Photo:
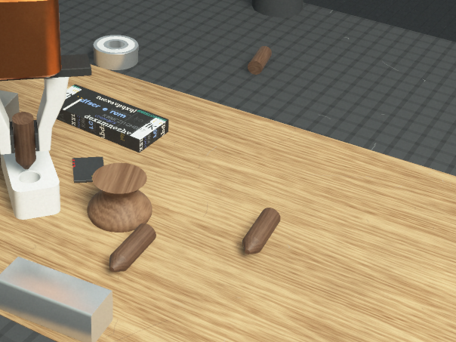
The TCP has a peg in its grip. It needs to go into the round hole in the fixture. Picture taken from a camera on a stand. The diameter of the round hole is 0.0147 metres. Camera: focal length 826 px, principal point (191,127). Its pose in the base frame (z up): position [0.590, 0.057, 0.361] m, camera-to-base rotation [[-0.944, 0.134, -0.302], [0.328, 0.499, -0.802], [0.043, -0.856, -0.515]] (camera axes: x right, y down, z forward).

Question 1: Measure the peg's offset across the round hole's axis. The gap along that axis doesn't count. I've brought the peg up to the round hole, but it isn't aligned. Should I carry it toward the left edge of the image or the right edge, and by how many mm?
The right edge, 1.7 mm
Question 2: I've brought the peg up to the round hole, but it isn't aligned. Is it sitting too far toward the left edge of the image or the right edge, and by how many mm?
The left edge, 1.7 mm
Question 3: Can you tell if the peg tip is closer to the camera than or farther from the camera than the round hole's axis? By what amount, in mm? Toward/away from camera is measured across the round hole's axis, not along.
Farther, 5.4 mm
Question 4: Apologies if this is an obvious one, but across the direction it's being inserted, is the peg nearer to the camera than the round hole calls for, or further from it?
further
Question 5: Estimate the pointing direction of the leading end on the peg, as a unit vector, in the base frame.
[-0.02, -0.12, -0.99]
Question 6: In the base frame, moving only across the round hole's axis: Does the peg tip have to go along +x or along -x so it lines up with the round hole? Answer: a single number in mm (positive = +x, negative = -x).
-1.0
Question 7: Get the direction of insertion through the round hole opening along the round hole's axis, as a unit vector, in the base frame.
[0.00, 0.00, -1.00]
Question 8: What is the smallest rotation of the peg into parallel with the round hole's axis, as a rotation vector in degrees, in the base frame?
[7, -1, 0]
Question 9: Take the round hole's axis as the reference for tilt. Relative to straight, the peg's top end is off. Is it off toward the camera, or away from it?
toward
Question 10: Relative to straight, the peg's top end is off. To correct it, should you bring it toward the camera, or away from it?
away
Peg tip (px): (26,167)
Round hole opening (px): (29,176)
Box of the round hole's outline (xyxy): [19, 170, 40, 182]
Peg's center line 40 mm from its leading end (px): (23,123)
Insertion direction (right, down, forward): [-0.04, 0.86, 0.52]
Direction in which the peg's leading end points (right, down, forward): [-0.07, 0.78, 0.62]
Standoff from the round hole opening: 4.2 mm
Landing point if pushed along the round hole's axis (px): (26,172)
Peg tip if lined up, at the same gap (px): (29,171)
